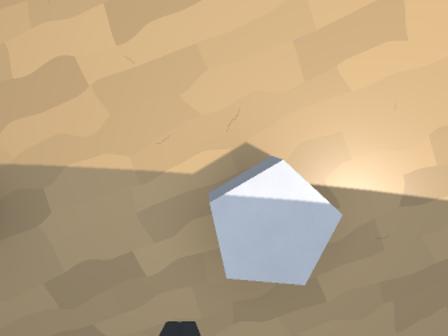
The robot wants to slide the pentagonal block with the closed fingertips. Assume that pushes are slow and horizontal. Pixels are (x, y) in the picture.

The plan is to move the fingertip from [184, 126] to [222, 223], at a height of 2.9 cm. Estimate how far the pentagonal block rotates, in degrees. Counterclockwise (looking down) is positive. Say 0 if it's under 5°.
25
